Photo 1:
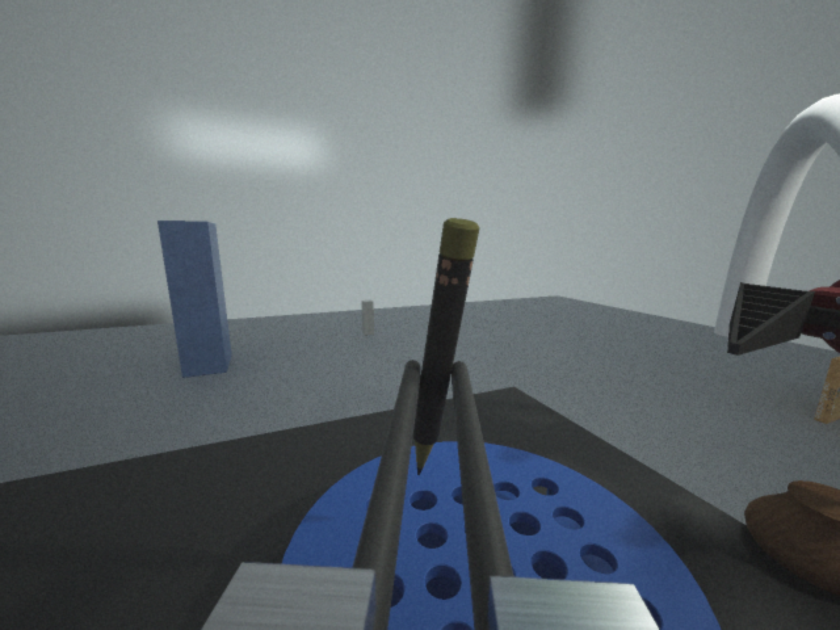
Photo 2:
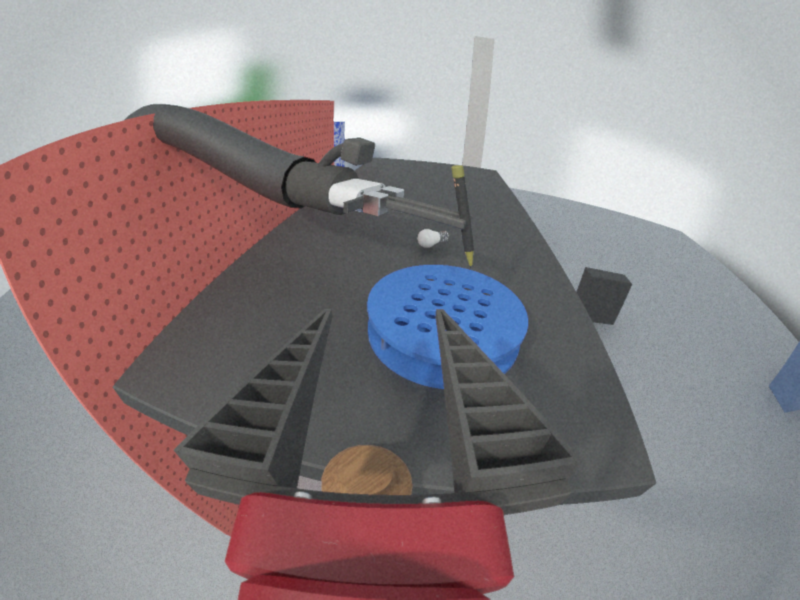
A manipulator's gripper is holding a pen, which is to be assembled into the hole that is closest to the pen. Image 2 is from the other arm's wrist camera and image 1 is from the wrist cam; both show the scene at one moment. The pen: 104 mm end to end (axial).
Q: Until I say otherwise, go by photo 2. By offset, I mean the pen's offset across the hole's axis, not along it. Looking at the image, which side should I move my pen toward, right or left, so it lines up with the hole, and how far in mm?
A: Left, 2 mm
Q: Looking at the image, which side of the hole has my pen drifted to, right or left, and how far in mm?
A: Right, 2 mm
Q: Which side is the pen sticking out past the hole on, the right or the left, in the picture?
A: right
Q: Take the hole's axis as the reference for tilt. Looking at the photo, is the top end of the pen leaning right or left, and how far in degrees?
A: Left, 15°
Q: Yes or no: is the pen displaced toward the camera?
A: No
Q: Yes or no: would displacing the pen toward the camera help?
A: Yes
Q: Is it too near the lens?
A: No
